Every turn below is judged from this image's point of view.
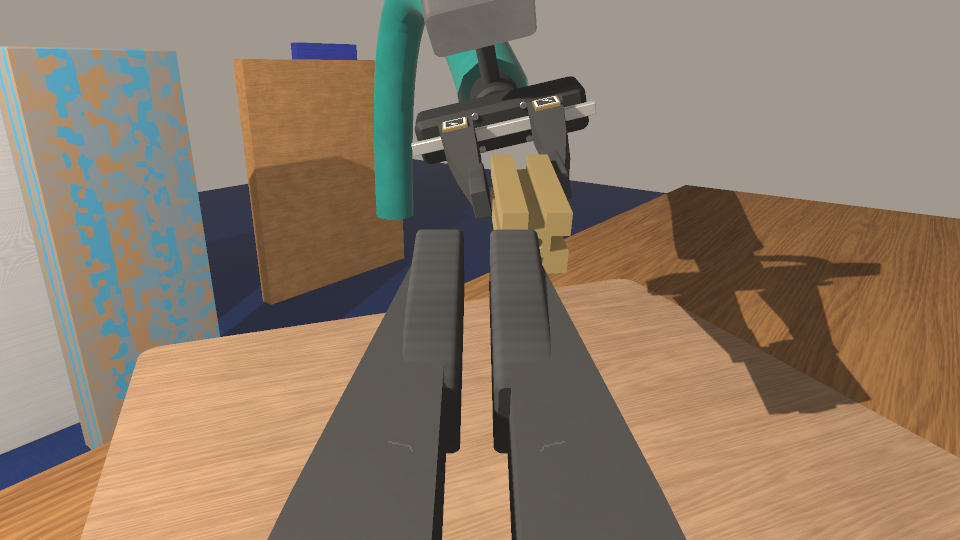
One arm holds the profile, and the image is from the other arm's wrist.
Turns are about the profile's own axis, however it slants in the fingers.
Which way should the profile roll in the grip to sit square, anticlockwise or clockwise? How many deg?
anticlockwise, 13°

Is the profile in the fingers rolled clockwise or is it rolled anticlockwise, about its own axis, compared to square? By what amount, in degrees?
clockwise, 13°
